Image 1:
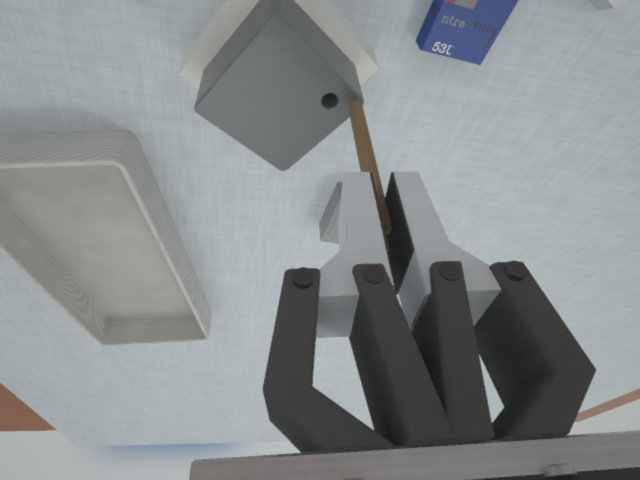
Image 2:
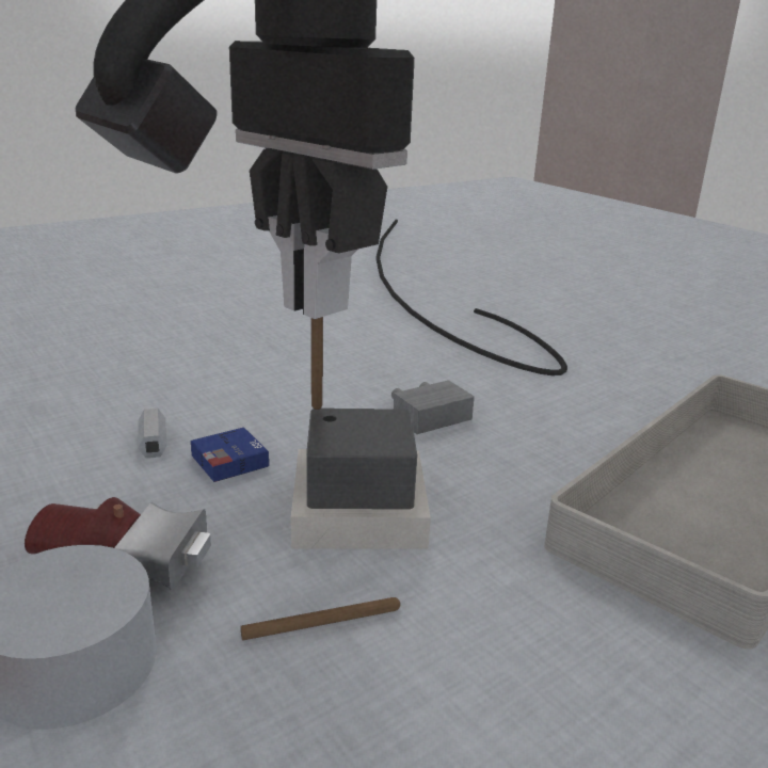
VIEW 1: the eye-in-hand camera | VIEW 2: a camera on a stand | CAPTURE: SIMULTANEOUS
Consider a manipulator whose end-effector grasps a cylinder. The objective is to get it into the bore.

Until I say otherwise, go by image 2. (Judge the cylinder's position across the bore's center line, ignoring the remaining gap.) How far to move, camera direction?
7.4 mm toward the camera.
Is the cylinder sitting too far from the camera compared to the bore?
Yes
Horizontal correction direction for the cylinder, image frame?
right
